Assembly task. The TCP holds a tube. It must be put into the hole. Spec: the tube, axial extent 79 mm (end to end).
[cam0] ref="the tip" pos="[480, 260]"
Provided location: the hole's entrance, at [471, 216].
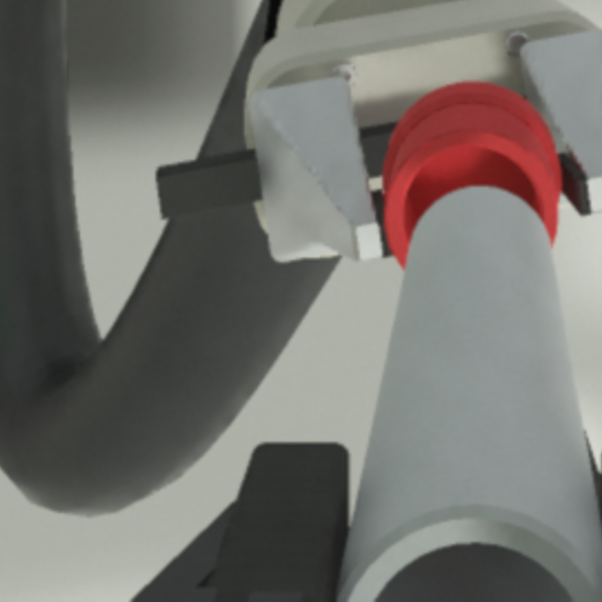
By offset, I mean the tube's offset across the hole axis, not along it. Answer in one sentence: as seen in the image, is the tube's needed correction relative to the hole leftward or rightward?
Its needed correction is leftward.
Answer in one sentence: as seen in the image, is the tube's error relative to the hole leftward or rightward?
Its error is rightward.
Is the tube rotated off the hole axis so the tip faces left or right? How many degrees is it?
right, 0.5°
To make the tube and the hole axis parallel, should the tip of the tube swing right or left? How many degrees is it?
left, 0.5°
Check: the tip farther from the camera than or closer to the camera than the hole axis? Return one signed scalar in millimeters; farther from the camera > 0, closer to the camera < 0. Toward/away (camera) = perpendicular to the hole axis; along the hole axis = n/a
0
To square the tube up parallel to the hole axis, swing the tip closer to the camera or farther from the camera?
closer
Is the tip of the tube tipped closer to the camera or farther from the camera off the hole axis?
farther
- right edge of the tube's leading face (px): [552, 260]
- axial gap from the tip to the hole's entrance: 16 mm
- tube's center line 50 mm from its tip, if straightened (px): [483, 483]
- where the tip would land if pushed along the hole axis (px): [480, 216]
